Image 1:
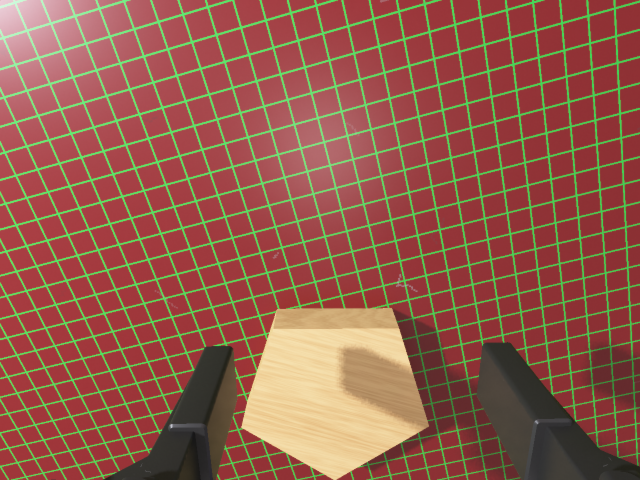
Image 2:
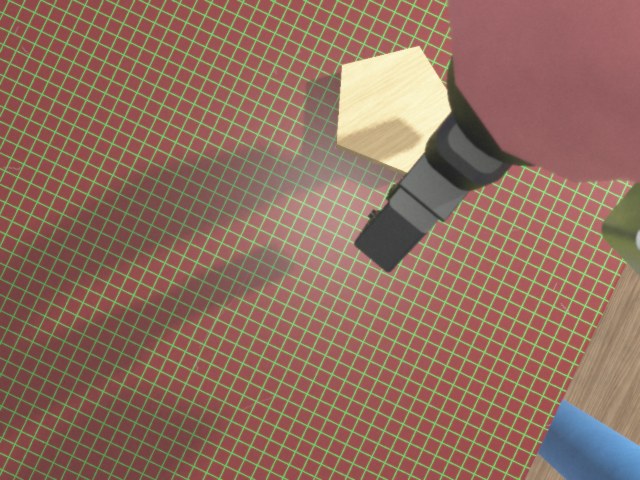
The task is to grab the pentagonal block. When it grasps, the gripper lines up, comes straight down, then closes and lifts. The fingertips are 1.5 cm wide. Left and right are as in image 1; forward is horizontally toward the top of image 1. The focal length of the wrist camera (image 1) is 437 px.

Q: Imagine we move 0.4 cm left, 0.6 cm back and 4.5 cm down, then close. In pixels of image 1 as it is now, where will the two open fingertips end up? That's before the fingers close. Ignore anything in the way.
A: [248, 315] and [426, 312]

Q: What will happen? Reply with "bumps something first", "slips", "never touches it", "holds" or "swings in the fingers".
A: holds

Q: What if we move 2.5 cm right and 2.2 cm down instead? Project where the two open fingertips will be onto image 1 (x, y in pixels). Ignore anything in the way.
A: [323, 332] and [530, 329]

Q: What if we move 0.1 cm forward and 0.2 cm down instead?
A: [237, 366] and [476, 363]
